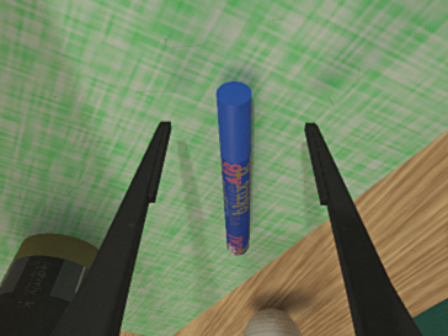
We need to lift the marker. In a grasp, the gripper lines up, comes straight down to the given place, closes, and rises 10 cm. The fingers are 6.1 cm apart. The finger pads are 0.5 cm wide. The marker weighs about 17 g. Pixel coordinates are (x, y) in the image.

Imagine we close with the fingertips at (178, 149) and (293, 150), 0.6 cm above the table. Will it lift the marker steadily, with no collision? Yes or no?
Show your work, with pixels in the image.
Way in: clear.
The fingers overlap it by 1.0 cm from their tips.
Width at the pads: 1.5 cm
Once gripped, the pads press on it head-on.
Weight: about 17 g
Center of mass: (236, 183), 2.9 cm horizontally from the middle of where it's gripped
The pads can hold that.
Answer: Yes
